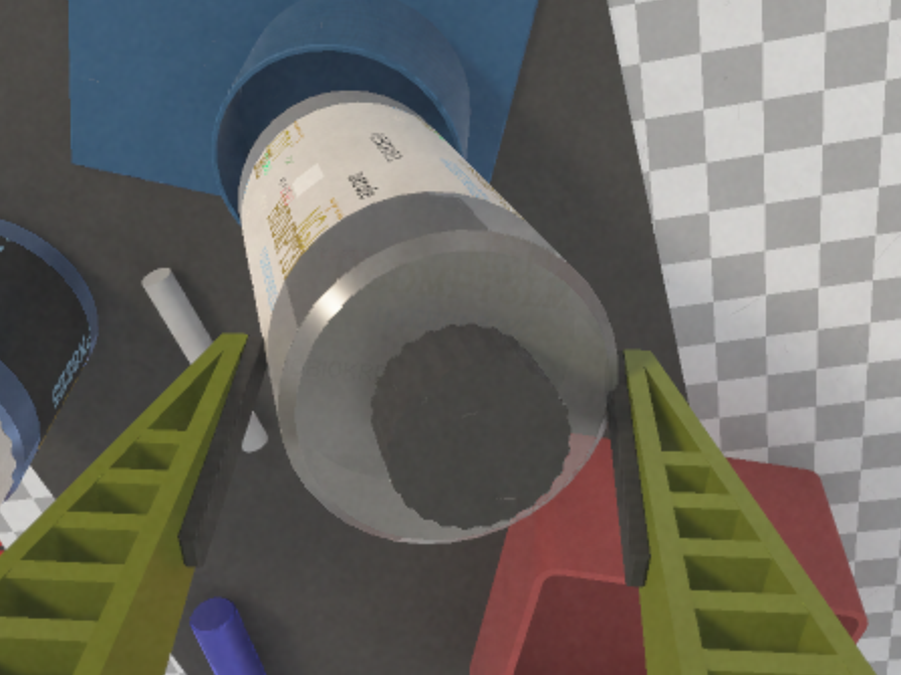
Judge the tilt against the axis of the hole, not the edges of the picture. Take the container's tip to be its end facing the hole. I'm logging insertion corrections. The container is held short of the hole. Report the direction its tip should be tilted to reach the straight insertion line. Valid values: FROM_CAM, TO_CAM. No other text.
TO_CAM
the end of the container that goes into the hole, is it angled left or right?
left
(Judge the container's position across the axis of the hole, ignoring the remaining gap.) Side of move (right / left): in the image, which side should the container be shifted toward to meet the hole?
Left
